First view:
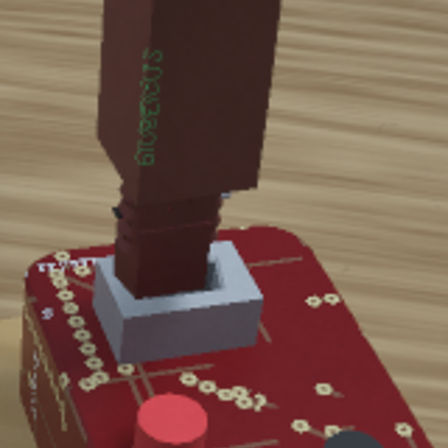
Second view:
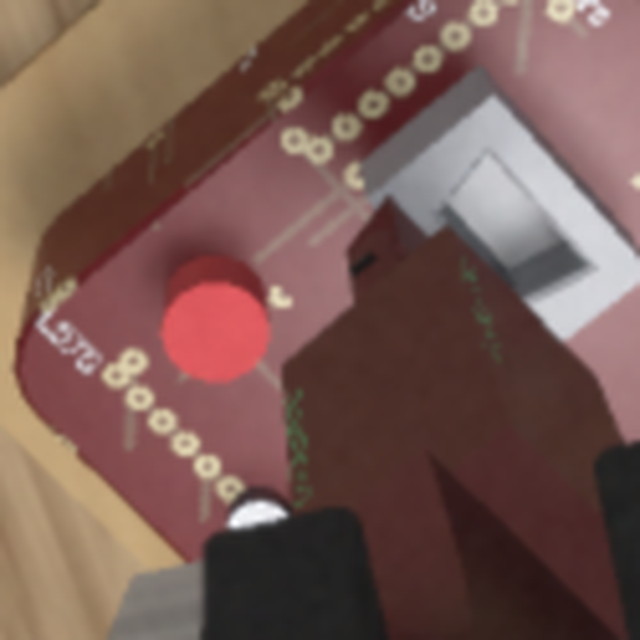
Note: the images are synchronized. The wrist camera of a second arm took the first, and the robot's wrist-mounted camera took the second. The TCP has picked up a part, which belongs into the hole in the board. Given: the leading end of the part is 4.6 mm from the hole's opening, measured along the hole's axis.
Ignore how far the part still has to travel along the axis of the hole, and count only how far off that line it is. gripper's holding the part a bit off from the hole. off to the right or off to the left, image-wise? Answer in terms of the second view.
to the left

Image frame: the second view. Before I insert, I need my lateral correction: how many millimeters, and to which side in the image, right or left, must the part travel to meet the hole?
7.0 mm, right

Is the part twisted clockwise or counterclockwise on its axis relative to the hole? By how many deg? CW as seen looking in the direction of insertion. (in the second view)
2 degrees counterclockwise
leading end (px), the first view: (162, 282)
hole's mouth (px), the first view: (179, 277)
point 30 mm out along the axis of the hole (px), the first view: (204, 61)
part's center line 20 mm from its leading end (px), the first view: (177, 135)
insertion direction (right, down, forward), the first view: [0.04, 0.76, 0.64]
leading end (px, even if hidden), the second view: (413, 267)
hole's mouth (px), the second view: (510, 236)
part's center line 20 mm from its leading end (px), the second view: (444, 394)
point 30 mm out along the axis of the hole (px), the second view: (583, 431)
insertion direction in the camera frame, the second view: [0.00, -0.32, 0.95]
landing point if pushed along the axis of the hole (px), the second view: (407, 242)
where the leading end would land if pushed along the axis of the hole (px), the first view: (159, 312)

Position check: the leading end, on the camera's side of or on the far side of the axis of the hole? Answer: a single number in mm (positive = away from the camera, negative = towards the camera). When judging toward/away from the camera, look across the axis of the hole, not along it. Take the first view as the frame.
-6.9

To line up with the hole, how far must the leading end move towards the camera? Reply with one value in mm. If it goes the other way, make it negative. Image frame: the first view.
-6.9
